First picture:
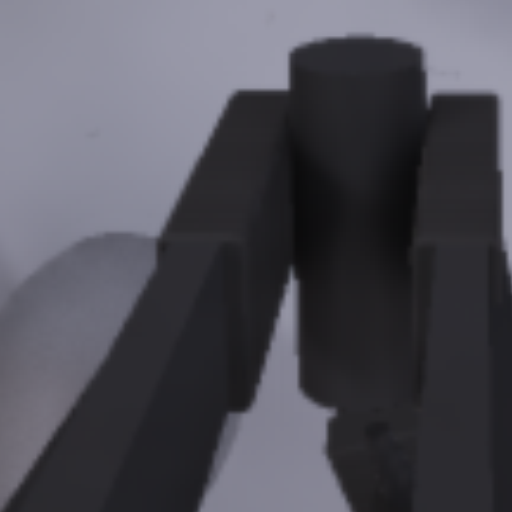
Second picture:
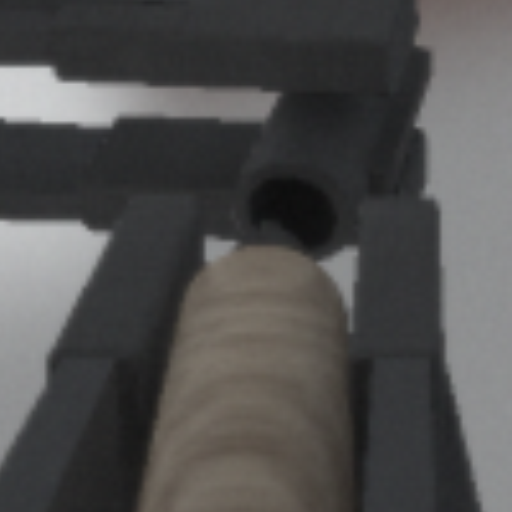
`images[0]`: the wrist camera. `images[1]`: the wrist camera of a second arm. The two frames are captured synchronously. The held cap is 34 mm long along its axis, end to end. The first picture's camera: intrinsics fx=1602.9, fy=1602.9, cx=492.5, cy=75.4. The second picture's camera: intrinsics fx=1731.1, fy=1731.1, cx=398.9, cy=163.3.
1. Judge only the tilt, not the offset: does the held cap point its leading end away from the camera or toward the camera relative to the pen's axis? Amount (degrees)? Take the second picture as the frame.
18 degrees away
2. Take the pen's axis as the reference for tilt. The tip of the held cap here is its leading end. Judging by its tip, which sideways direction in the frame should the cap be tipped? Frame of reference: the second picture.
Right
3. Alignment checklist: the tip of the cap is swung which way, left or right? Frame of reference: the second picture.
left
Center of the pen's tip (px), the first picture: (375, 429)
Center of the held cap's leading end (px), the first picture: (362, 383)
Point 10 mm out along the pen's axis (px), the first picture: (343, 355)
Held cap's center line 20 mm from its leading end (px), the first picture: (359, 192)
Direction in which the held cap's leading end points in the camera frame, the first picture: [-0.01, 0.96, 0.29]
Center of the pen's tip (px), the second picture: (272, 231)
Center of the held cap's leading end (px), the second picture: (292, 214)
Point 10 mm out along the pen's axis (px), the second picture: (274, 199)
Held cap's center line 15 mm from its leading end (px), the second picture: (325, 133)
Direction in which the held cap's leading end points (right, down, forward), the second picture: [-0.19, 0.55, -0.82]
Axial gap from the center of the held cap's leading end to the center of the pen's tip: 4.5 mm
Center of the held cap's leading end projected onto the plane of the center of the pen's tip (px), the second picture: (291, 229)
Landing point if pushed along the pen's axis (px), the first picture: (377, 416)
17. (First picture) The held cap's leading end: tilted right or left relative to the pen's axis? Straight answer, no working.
Left
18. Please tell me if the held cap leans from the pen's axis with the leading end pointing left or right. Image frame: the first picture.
Left
